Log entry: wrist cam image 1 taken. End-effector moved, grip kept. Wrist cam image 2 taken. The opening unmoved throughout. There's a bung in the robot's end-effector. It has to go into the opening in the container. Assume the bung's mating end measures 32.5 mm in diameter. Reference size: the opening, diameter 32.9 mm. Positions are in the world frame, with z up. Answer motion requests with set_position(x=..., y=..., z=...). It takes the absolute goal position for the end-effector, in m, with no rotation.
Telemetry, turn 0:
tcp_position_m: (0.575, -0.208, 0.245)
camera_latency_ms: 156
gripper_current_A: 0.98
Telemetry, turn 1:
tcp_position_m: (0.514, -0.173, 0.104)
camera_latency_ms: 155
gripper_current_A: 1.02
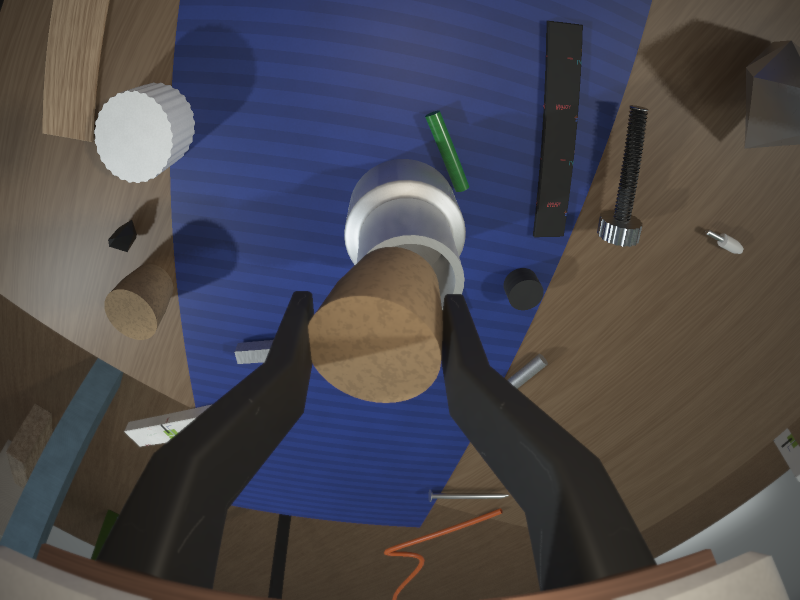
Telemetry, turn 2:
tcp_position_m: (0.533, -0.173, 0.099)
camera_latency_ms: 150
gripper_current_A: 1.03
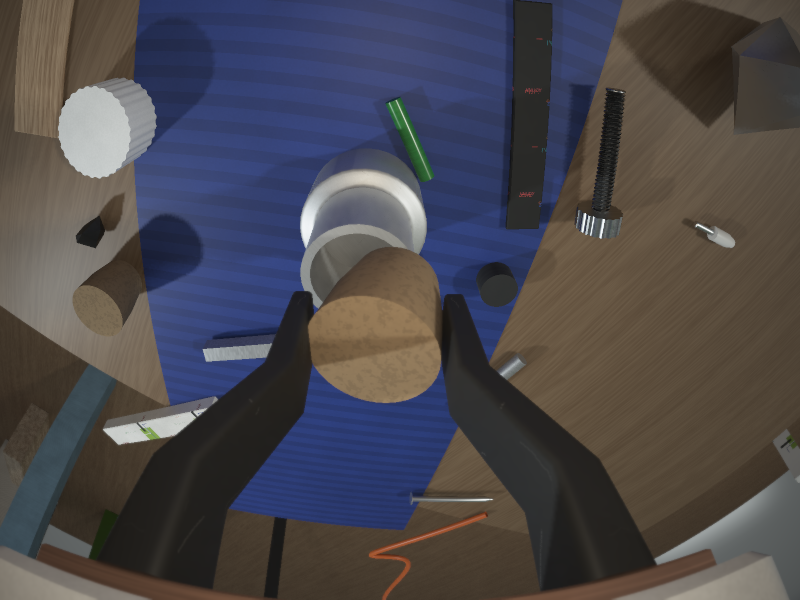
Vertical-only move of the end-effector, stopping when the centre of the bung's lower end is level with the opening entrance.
set_position(x=0.533, y=-0.173, z=0.088)
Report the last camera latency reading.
150 ms
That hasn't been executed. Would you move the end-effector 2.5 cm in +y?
set_position(x=0.533, y=-0.148, z=0.099)
